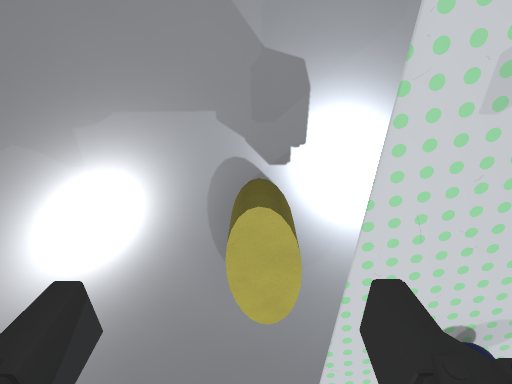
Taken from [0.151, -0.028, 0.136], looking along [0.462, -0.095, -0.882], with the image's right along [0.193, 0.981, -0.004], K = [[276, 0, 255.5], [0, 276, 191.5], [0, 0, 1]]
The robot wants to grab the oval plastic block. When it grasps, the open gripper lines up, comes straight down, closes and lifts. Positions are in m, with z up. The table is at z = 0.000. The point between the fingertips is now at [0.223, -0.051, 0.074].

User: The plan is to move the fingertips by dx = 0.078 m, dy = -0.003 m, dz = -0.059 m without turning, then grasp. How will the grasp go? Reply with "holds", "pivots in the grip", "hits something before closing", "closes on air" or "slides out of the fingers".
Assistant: slides out of the fingers
